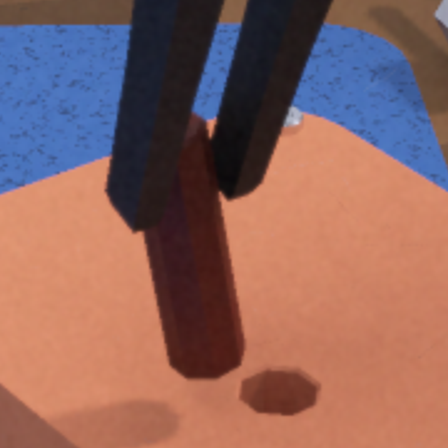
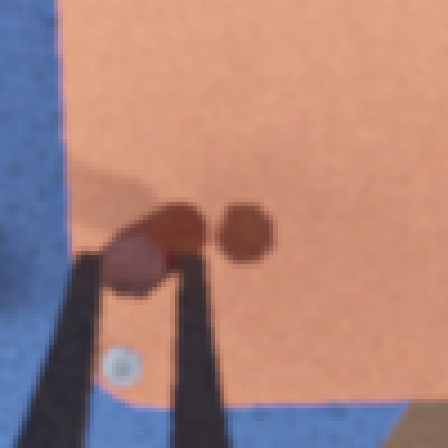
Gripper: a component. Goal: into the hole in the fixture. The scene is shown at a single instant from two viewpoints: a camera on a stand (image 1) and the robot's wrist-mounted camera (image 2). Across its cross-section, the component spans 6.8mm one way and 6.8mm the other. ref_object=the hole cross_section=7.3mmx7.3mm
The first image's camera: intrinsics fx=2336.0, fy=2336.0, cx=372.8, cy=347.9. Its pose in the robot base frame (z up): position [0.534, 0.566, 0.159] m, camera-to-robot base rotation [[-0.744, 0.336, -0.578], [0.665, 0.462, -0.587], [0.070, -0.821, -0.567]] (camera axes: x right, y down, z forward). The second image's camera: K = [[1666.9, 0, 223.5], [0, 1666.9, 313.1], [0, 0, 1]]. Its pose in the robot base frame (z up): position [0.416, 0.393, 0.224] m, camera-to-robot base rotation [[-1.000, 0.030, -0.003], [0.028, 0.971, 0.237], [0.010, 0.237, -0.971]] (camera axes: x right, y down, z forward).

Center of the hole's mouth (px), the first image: x=278, y=389
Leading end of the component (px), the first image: x=208, y=359
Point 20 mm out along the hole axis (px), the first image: x=288, y=210
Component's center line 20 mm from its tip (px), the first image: x=175, y=183
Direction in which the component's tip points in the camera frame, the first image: [0.10, 0.77, 0.63]
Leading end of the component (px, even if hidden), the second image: x=180, y=230
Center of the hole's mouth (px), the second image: x=243, y=234
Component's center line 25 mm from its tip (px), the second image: x=132, y=264
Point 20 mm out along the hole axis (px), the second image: x=247, y=269
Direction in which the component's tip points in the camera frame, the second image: [0.17, -0.19, 0.97]
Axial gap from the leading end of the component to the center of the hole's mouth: 0.56 cm
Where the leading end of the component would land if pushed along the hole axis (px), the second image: x=181, y=221
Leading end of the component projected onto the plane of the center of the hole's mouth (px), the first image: x=206, y=408
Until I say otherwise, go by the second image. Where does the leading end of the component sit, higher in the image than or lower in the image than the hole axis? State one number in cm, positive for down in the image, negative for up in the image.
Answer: -0.15
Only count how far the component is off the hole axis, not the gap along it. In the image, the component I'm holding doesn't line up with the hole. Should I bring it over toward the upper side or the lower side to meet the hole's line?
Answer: lower
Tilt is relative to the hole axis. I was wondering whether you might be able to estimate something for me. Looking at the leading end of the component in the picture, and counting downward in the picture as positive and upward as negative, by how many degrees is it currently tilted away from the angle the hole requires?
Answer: +2.8°
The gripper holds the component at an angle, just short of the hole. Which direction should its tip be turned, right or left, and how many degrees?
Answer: Left, 10.3 degrees
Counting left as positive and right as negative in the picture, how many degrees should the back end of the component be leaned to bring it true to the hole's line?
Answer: -10.3°
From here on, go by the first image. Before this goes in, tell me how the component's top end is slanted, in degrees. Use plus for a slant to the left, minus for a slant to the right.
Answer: +9.8°
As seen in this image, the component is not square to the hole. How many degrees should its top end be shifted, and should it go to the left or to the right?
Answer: 9.8 degrees, to the right
